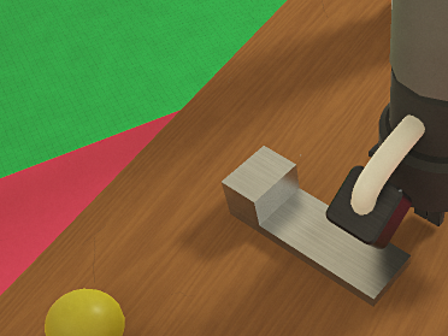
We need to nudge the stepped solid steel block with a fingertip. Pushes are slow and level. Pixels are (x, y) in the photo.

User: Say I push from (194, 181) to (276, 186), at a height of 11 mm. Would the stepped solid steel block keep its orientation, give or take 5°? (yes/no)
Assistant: no
